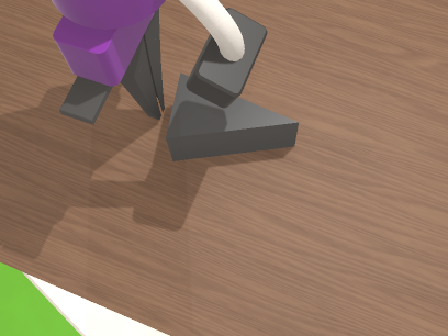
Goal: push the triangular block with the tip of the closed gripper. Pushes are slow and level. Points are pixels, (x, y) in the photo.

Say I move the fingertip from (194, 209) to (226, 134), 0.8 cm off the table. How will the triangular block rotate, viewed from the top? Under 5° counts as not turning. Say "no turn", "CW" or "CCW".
CCW
